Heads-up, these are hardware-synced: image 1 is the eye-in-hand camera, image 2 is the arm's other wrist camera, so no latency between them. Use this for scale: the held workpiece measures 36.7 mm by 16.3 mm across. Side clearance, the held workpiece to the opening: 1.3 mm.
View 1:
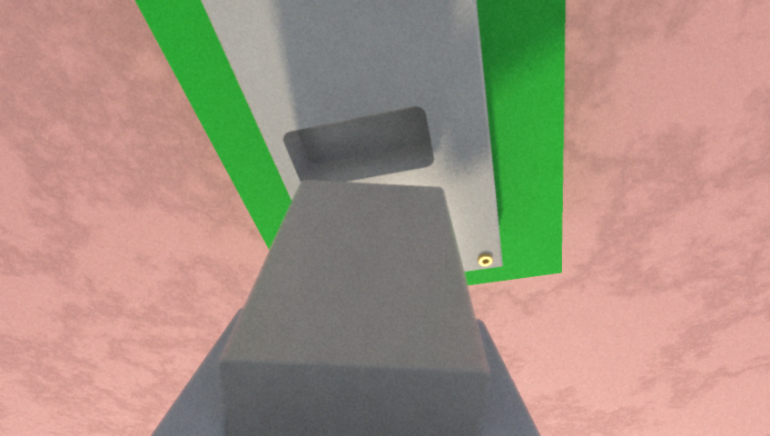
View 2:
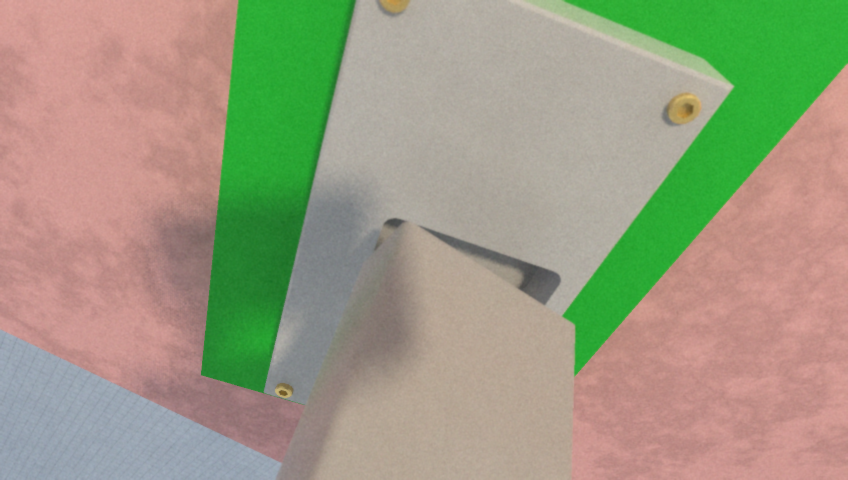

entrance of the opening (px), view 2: [461, 277]
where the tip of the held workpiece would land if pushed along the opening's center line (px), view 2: [471, 242]
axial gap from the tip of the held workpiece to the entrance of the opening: 15.8 mm
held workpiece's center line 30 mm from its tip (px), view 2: [433, 466]
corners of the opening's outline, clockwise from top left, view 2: [386, 214], [566, 275], [525, 332], [363, 279]
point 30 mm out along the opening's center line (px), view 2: [453, 395]
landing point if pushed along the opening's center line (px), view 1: [373, 177]
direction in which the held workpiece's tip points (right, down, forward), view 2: [0.22, -0.71, 0.67]

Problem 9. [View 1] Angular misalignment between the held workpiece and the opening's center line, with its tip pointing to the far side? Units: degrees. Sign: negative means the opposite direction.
12
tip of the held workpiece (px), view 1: [371, 212]
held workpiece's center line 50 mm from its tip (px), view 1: [358, 350]
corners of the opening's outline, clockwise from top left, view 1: [279, 133], [423, 104], [435, 165], [303, 189]

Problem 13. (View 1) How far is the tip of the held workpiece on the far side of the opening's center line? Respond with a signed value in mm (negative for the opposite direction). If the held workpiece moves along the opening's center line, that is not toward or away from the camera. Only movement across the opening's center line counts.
8.6

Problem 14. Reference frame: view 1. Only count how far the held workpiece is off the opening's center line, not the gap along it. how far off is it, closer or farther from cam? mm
farther, 8.6 mm

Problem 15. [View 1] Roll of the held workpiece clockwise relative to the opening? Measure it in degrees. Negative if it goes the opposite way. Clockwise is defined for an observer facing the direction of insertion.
16

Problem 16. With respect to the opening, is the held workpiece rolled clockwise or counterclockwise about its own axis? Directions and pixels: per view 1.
clockwise
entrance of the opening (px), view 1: [359, 149]
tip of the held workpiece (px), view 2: [468, 295]
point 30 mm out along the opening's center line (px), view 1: [350, 219]
